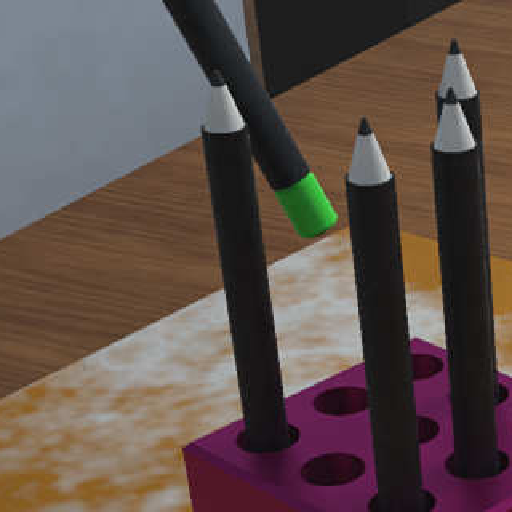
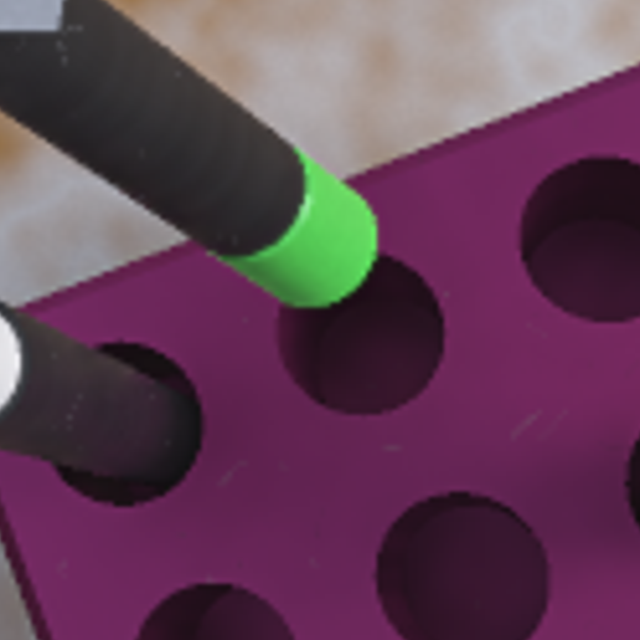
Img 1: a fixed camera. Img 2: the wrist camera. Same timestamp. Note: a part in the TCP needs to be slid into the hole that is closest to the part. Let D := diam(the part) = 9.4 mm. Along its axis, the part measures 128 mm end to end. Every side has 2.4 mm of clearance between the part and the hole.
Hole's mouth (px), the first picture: (343, 400)
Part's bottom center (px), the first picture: (320, 230)
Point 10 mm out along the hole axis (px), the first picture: (339, 362)
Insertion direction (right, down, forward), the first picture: [0.01, 0.86, 0.51]
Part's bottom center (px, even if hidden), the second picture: (321, 249)
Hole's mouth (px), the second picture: (360, 332)
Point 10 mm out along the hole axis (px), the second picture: (352, 322)
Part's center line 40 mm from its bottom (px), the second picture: (49, 52)
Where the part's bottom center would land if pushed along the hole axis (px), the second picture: (358, 303)
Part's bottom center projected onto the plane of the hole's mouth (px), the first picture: (339, 396)
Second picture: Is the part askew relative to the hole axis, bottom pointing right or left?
Right
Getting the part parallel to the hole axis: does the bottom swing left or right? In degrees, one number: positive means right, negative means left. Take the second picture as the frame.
-20
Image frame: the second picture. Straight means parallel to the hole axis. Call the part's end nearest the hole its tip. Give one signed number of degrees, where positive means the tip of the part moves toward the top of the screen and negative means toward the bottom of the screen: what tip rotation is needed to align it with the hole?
12
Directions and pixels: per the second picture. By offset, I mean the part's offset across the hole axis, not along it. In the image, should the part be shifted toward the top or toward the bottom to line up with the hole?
Toward the bottom
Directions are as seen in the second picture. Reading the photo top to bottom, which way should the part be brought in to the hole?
Toward the bottom
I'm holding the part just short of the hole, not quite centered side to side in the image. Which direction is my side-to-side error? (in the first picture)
Leftward.
